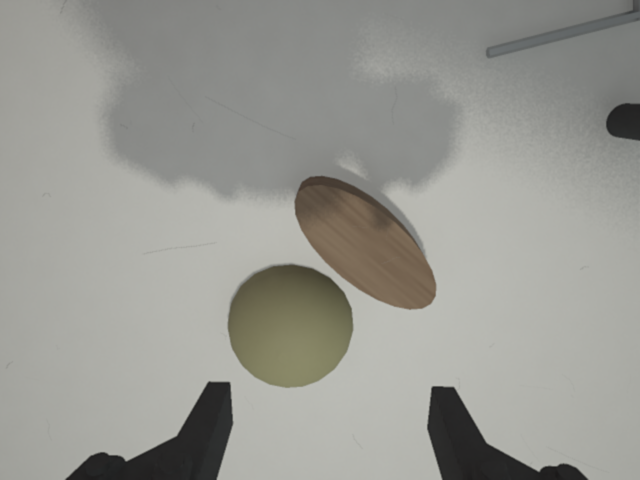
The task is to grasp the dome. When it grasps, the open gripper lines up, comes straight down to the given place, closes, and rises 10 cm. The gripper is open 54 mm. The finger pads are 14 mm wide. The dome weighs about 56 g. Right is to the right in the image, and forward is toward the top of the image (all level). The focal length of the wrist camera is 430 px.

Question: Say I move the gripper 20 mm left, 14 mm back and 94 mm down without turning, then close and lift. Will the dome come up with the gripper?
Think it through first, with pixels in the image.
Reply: Open fingertips: [233, 296] and [343, 298]
Their height above the table: 27 mm
Way in: clear.
The fingers overlap it by 2 mm from their tips.
They only catch its edge, so the first finger pushes it aside.
Answer: No.

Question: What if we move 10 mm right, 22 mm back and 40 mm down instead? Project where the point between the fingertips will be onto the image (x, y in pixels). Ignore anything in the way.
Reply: [355, 381]

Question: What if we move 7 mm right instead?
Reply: [356, 406]

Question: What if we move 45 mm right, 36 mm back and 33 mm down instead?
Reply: [450, 425]

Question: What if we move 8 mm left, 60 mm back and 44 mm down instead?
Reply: [310, 452]

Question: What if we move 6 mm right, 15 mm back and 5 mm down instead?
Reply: [350, 437]

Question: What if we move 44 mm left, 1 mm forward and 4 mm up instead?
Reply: [164, 412]

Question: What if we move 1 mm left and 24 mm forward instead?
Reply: [326, 329]

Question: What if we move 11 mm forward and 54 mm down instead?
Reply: [330, 287]
